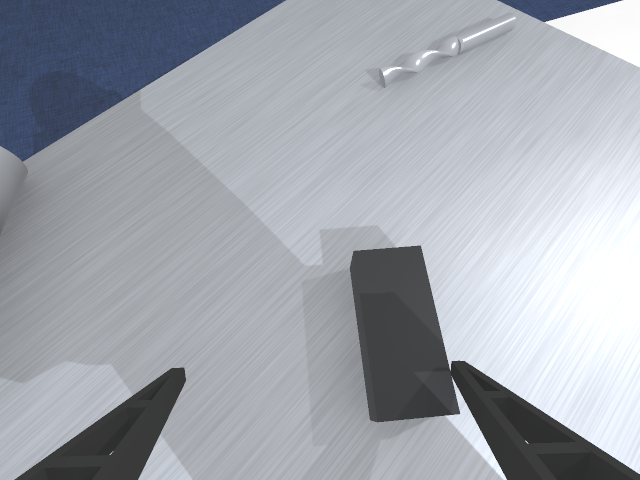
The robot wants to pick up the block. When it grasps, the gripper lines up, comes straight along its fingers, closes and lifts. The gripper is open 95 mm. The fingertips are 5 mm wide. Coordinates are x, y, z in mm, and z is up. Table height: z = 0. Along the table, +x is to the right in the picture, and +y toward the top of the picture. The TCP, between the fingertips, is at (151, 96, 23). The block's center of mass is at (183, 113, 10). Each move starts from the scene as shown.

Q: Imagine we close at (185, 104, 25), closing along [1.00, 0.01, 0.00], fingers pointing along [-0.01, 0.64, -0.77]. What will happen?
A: The fingers miss it, and close on air.

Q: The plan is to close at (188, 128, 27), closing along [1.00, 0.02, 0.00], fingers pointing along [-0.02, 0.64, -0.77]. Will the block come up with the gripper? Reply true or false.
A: false

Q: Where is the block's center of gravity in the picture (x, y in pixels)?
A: (396, 329)

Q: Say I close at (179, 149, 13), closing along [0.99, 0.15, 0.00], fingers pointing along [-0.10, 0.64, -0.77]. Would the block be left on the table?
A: No.

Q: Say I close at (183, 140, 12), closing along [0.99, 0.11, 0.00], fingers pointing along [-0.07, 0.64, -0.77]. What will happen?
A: It's held firmly, and lifts cleanly.

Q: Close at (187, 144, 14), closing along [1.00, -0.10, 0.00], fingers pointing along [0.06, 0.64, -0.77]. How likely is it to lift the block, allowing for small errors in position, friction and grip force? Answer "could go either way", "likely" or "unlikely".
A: likely

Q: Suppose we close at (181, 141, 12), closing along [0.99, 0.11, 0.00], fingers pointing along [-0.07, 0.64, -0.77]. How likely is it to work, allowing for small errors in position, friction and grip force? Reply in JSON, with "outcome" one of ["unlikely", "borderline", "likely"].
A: {"outcome": "likely"}

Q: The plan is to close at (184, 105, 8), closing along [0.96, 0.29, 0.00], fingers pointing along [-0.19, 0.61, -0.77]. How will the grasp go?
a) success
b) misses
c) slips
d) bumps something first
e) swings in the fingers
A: a

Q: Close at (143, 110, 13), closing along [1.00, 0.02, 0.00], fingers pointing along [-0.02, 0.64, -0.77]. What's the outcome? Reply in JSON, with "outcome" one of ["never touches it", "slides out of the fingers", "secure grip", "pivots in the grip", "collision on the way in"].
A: {"outcome": "collision on the way in"}

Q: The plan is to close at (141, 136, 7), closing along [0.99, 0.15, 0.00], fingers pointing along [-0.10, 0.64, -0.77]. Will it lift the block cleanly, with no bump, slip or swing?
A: No.

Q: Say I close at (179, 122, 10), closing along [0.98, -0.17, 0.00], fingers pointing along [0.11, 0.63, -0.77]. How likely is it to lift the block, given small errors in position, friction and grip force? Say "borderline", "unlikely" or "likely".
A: likely
